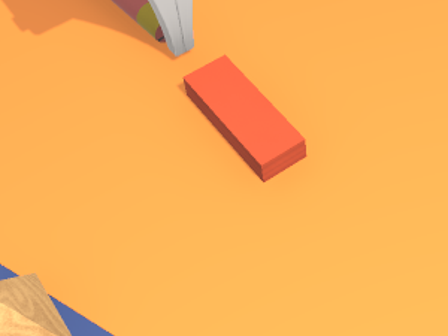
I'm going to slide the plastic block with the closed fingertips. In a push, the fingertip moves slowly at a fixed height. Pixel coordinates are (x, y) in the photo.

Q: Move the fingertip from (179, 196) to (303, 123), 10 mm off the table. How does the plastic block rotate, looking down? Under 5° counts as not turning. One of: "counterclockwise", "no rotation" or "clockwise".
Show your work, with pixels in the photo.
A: In the photo, it goes mostly right.
The center of mass is at (243, 116).
The push's line passes below the center of mass.
Pushing right, below the center of mass, turns it counterclockwise.
Answer: counterclockwise
